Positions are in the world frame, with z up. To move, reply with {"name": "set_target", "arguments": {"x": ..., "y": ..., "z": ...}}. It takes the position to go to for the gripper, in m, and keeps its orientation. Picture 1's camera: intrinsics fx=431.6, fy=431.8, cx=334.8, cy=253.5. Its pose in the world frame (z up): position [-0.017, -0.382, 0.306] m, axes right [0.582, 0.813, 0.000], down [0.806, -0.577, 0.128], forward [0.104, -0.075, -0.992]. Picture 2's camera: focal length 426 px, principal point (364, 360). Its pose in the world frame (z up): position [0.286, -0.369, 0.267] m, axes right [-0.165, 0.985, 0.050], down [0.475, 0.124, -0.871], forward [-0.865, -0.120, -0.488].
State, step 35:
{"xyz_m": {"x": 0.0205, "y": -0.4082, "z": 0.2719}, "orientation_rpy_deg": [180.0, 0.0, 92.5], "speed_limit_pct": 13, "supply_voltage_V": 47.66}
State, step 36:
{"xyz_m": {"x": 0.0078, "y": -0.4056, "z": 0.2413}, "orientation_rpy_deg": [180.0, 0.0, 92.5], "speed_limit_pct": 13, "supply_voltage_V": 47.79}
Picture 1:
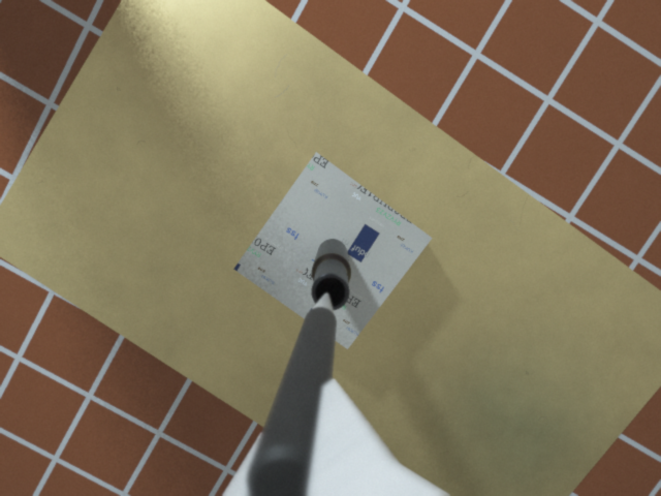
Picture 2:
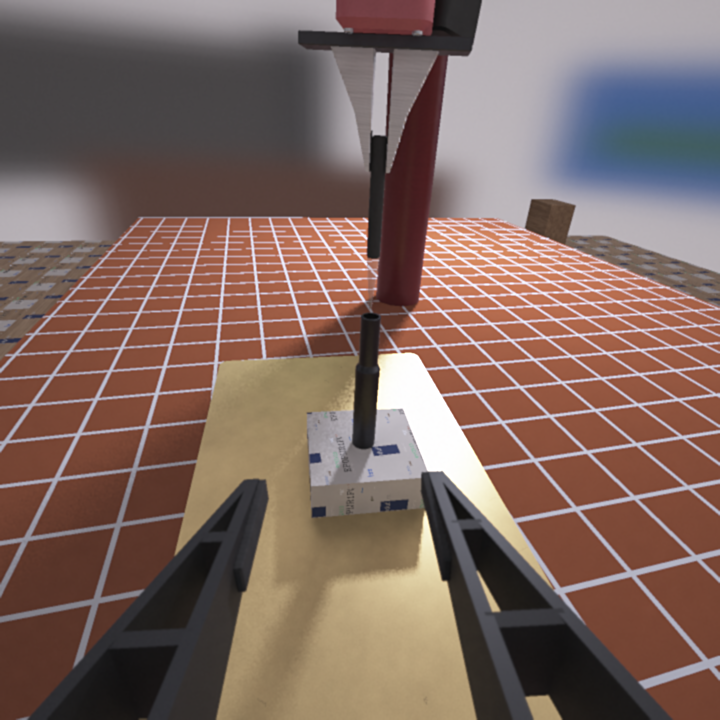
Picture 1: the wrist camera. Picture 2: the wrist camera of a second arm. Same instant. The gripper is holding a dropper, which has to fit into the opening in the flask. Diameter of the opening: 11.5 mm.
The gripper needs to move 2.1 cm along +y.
{"name": "set_target", "arguments": {"x": 0.0078, "y": -0.3846, "z": 0.2413}}
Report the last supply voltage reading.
47.79 V
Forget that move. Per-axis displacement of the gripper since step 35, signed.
{"x": -0.0127, "y": 0.0026, "z": -0.0306}
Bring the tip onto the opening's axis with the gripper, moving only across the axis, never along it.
{"name": "set_target", "arguments": {"x": 0.0085, "y": -0.4045, "z": 0.2413}}
